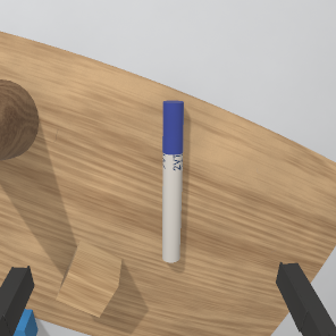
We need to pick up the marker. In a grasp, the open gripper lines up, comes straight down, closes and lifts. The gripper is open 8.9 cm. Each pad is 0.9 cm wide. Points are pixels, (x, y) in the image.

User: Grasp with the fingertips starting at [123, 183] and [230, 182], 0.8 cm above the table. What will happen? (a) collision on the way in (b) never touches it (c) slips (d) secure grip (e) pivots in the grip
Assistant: d
